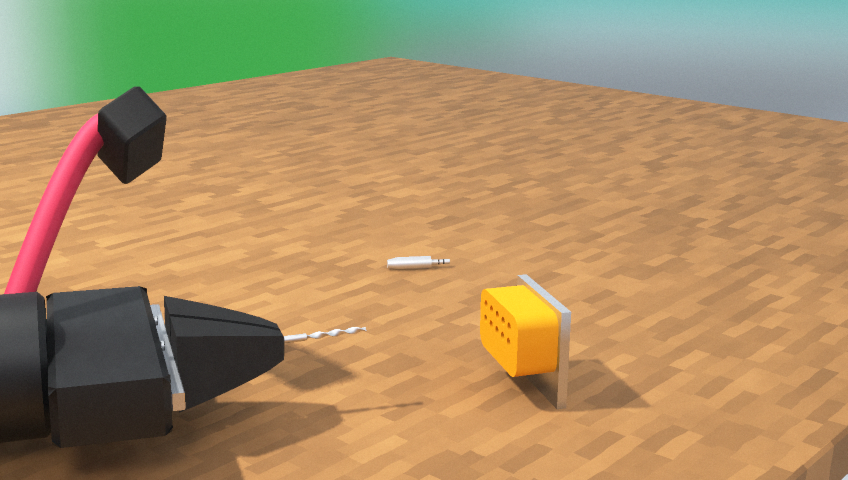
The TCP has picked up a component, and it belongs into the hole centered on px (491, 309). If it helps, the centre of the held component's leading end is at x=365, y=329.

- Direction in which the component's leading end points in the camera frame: [0.96, -0.11, 0.25]
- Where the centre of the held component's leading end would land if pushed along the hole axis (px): x=496, y=315
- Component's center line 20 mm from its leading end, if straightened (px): x=327, y=333
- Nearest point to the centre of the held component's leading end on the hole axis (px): x=362, y=323
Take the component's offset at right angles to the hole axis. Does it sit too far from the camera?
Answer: No.
